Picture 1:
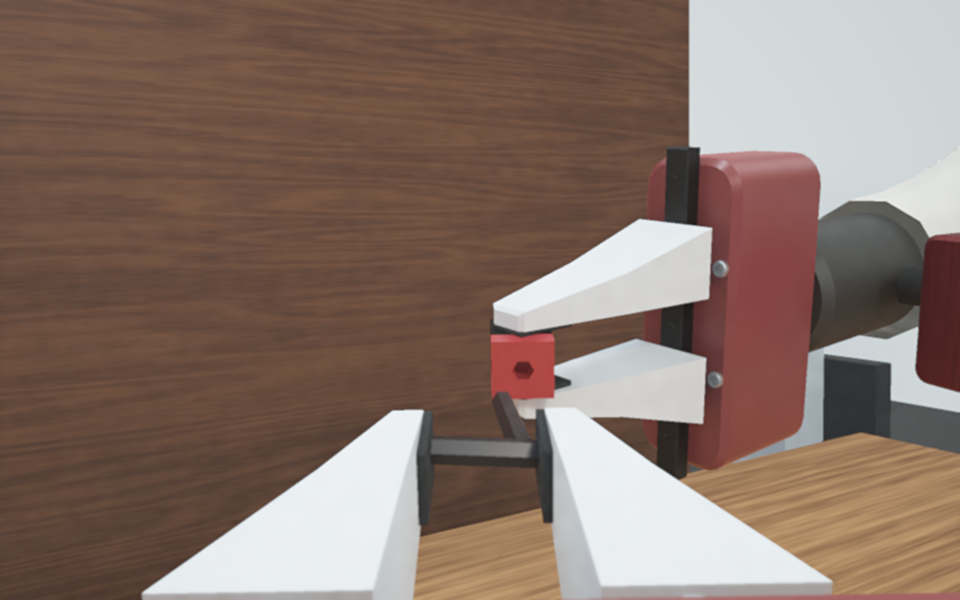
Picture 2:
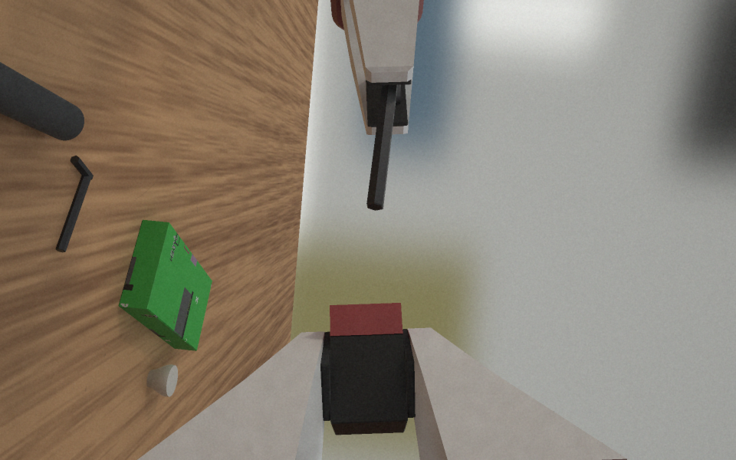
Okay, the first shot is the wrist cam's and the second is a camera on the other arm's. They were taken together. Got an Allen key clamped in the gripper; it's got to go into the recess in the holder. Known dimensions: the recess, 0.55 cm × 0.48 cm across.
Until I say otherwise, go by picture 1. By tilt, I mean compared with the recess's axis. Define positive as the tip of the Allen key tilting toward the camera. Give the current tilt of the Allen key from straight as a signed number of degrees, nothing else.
-8

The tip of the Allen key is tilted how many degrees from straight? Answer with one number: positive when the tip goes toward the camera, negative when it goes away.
-8°

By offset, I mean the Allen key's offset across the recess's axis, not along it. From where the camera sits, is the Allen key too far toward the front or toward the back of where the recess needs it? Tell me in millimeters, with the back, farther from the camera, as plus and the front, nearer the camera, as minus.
-3.8 mm

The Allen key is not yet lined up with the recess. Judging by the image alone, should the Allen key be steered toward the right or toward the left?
Toward the right

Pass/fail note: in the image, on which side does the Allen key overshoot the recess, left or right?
Left

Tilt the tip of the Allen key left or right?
Right

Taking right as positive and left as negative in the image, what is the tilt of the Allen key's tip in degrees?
-4°

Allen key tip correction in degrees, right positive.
4
